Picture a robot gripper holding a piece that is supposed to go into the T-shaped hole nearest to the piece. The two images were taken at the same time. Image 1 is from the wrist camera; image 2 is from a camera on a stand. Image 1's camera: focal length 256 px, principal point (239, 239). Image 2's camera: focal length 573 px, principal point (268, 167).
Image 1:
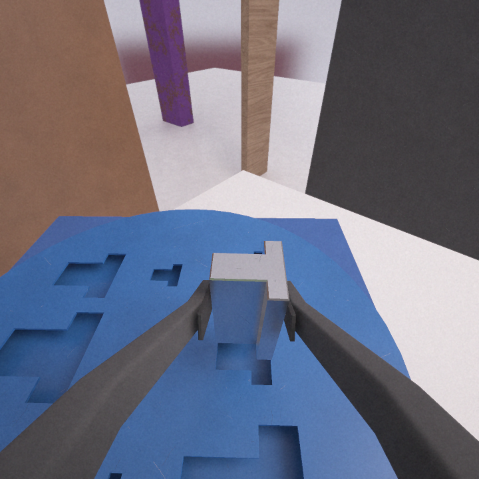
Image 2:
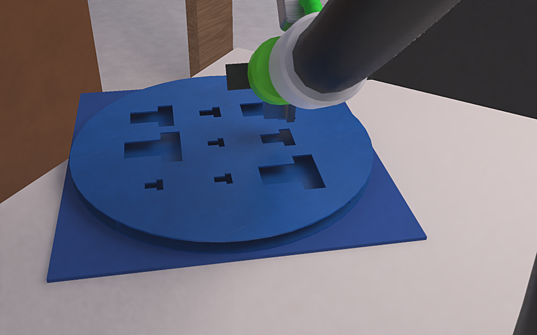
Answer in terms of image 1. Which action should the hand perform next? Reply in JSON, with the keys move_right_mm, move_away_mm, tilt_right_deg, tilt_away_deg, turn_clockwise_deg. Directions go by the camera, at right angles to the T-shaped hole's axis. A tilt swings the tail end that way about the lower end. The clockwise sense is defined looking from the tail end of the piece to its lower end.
{"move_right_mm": 0.0, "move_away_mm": -1.4, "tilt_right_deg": -2, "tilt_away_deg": 4, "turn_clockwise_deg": 0}

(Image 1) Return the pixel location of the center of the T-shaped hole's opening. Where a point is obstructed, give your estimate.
(243, 355)

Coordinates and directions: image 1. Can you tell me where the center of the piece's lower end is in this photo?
(243, 331)

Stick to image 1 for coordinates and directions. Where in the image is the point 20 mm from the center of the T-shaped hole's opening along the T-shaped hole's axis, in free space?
(243, 340)

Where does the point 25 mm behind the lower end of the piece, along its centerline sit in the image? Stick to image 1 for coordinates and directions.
(245, 310)

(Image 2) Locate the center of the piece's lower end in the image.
(277, 115)

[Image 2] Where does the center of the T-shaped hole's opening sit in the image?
(276, 137)

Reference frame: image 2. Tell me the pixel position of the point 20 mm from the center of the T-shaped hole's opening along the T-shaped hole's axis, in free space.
(277, 122)

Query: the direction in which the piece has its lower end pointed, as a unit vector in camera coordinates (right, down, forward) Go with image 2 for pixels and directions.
[-0.06, 0.78, 0.62]

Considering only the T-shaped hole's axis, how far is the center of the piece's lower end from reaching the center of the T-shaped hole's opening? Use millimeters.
28.2 mm

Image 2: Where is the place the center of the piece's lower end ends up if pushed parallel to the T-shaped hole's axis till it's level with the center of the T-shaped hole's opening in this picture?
(276, 137)

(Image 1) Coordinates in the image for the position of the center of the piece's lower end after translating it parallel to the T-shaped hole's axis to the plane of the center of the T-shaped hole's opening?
(243, 353)

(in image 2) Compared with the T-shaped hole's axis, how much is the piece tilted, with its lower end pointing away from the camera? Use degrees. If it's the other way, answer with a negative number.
+3
